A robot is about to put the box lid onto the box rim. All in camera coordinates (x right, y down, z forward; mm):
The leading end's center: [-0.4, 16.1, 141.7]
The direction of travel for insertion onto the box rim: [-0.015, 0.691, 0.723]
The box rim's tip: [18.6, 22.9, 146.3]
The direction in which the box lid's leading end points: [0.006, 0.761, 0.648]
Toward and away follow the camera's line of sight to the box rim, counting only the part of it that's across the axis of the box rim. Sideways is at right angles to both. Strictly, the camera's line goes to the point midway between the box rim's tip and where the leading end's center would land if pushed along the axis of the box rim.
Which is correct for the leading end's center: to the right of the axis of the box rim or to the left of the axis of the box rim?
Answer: left

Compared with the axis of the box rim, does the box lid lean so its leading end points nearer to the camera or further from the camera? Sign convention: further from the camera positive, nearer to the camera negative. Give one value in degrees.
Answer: -5.7

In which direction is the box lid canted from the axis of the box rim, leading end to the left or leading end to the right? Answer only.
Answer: right
